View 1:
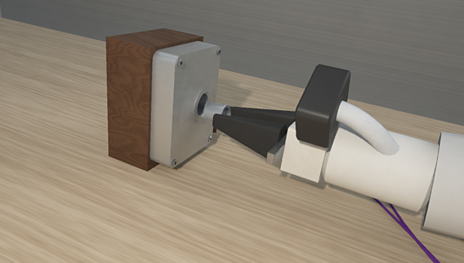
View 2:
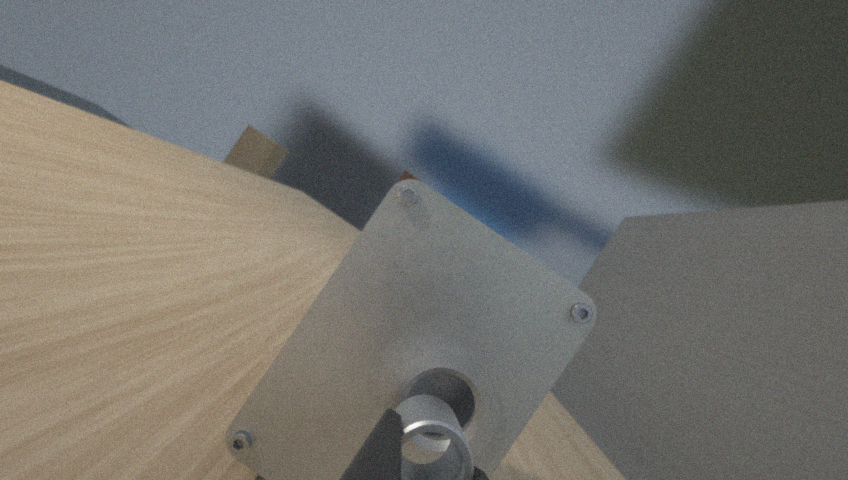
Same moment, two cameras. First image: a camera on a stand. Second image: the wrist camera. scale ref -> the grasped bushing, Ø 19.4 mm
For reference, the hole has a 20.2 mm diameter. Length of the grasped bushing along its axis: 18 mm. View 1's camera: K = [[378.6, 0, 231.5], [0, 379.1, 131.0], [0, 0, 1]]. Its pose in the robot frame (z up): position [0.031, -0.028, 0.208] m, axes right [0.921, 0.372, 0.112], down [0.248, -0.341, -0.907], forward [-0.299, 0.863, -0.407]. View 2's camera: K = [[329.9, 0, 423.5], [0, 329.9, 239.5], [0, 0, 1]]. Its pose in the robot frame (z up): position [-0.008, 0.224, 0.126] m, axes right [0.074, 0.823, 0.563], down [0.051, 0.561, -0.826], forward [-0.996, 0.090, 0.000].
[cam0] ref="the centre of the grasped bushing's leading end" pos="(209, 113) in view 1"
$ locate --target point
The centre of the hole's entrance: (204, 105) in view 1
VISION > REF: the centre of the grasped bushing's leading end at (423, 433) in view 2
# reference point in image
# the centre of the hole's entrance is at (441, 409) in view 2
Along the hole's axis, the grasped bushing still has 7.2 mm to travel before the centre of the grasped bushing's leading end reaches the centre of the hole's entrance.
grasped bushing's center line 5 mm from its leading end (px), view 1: (214, 113)
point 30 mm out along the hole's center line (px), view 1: (234, 113)
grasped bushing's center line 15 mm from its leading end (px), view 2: (428, 463)
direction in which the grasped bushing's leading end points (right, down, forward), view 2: [-0.08, 0.14, 0.99]
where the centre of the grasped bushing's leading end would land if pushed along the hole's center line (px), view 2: (423, 418)
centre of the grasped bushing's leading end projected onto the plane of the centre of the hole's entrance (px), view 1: (202, 111)
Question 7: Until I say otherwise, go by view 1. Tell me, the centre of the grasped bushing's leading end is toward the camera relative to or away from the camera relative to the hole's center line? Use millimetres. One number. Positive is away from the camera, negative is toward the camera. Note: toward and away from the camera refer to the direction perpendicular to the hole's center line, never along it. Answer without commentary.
-0.6
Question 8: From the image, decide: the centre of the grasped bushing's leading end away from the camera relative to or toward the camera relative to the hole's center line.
toward
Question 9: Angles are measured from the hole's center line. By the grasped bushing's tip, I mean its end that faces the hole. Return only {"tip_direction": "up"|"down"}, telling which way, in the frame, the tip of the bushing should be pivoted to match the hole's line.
{"tip_direction": "up"}
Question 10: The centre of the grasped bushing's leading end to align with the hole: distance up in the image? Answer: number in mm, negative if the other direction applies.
+5.7
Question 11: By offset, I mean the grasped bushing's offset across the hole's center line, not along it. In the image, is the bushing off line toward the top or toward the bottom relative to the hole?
Toward the bottom
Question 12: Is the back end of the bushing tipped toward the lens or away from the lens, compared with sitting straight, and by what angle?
Toward the lens, 4.1°
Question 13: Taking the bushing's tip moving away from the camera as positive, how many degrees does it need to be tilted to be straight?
-4.1°
